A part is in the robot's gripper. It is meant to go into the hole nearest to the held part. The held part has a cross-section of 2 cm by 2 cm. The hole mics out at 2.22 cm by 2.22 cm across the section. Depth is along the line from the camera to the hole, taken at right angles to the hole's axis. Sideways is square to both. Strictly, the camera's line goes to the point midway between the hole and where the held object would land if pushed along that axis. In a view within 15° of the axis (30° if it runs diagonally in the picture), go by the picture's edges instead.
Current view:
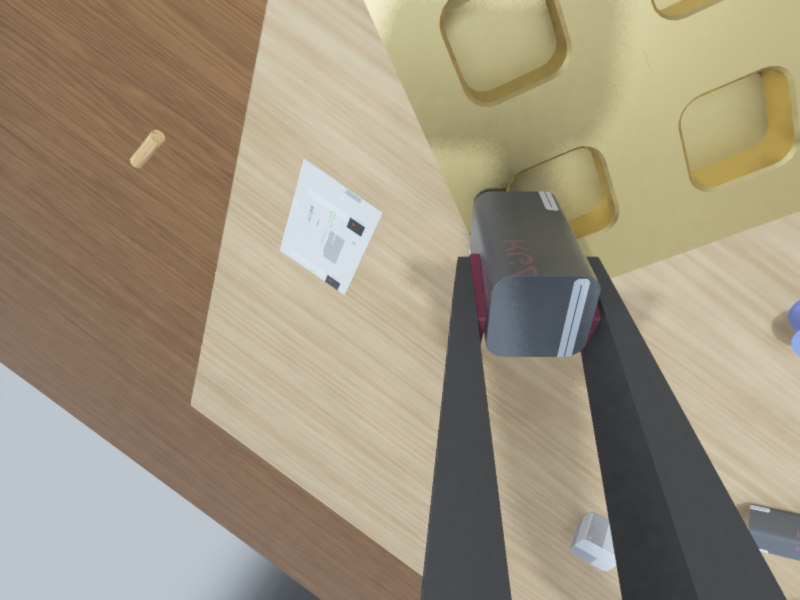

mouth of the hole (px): [563, 203]
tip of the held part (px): [512, 229]
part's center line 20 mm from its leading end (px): [527, 276]
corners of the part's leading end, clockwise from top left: [474, 191], [560, 191], [547, 263], [467, 263]
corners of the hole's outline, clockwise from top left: [503, 181], [596, 142], [620, 224], [533, 257]
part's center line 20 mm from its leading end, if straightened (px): [524, 268]
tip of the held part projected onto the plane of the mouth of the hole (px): [510, 222]

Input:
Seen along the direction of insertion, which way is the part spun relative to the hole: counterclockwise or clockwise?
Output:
It's spun clockwise.

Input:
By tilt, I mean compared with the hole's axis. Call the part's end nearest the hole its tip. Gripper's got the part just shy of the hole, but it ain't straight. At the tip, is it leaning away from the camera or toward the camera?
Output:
Toward

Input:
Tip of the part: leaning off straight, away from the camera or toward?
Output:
Toward

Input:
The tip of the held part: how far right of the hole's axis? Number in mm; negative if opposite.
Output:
-13.2

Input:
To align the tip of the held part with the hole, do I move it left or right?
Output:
right
